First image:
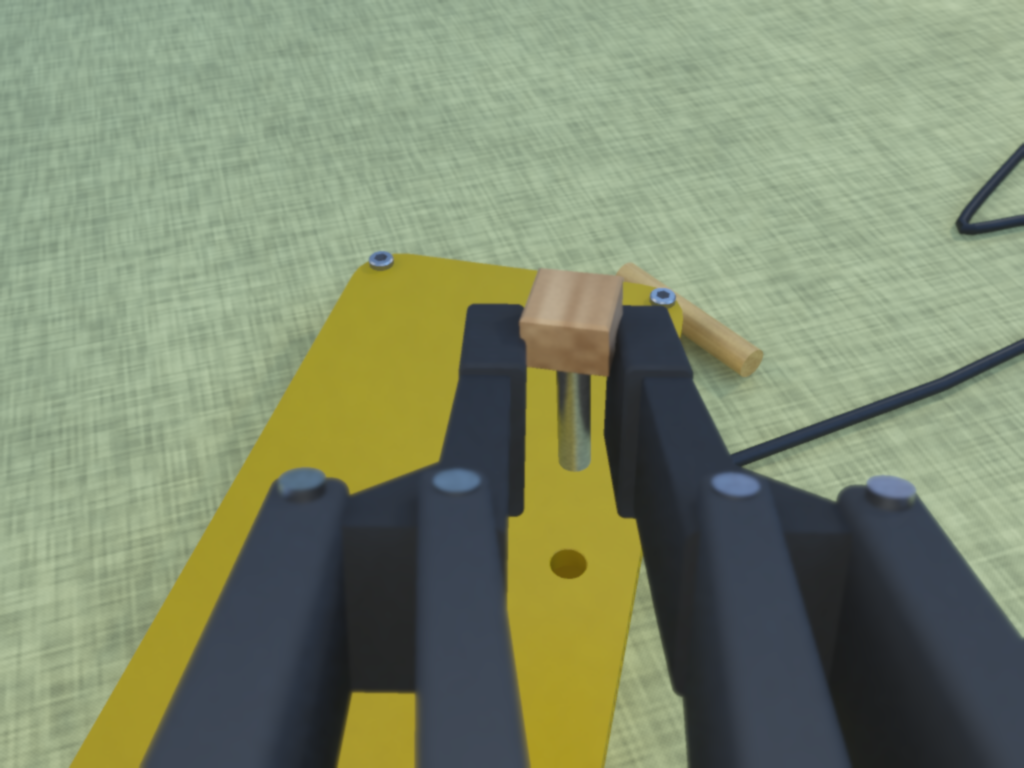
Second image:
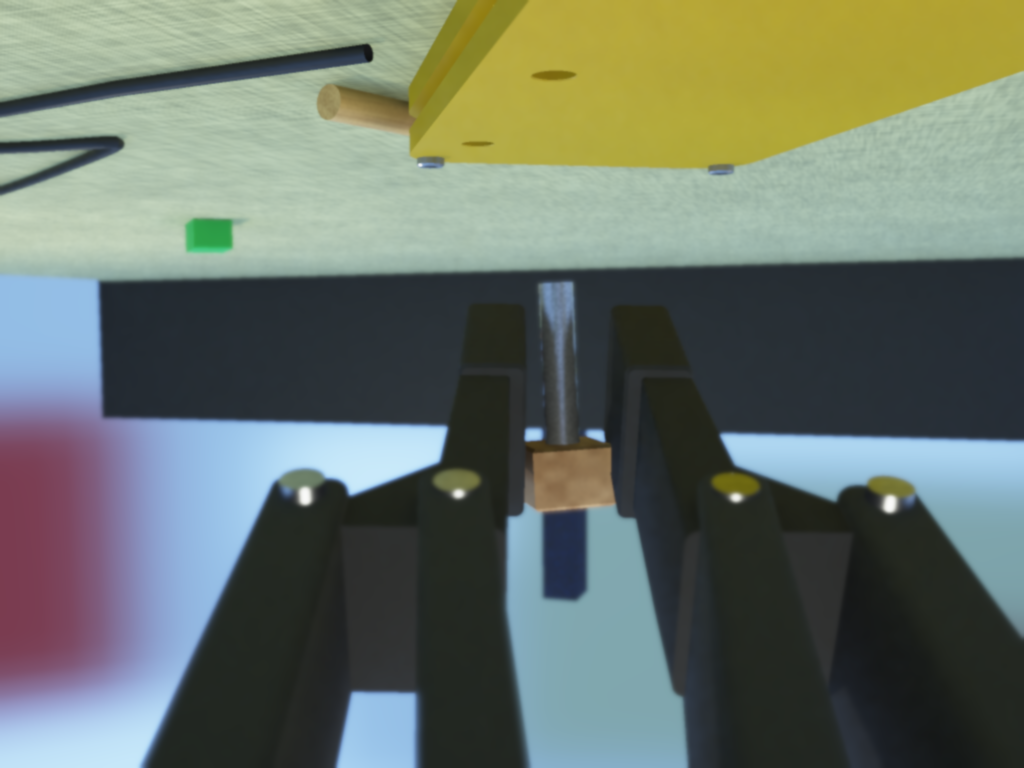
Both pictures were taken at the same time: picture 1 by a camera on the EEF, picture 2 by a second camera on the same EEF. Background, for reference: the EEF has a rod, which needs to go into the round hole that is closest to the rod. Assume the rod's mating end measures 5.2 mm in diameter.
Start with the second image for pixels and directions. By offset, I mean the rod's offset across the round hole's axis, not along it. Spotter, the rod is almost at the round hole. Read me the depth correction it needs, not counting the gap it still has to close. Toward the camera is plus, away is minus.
-3.3 mm

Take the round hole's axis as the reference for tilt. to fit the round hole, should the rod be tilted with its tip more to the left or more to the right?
right

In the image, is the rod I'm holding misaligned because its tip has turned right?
No
